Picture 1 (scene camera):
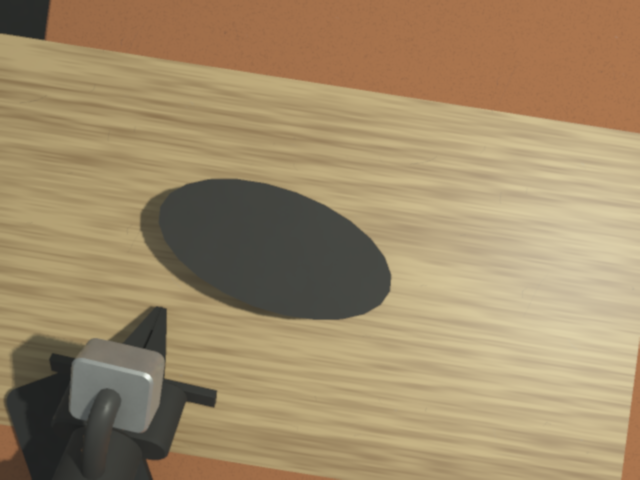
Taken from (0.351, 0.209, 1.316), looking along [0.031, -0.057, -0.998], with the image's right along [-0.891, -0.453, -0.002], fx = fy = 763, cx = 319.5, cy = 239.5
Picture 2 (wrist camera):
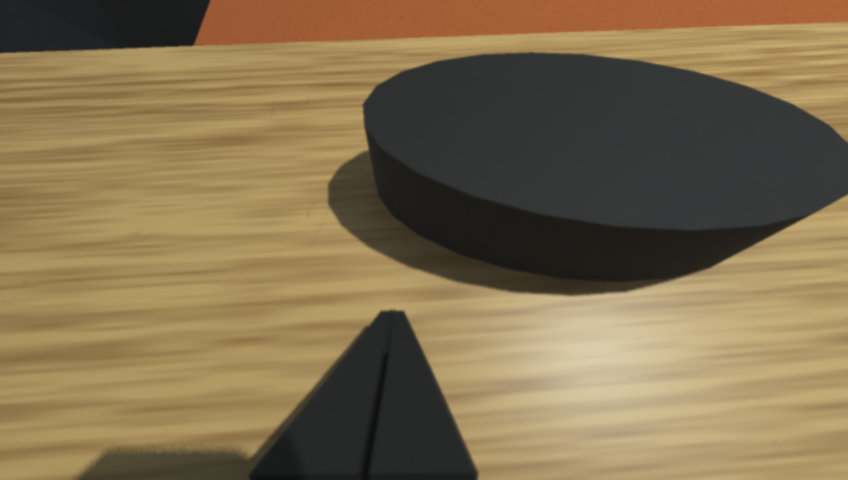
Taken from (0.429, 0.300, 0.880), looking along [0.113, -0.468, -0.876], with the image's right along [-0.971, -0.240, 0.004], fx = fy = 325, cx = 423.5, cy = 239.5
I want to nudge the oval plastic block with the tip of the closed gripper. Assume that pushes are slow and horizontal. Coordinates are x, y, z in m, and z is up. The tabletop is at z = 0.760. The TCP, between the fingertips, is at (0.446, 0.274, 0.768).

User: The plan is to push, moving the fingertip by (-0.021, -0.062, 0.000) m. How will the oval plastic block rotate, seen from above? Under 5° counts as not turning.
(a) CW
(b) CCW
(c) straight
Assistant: a

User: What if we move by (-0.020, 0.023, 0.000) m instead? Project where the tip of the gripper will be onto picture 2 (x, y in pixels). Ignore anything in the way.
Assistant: (434, 410)
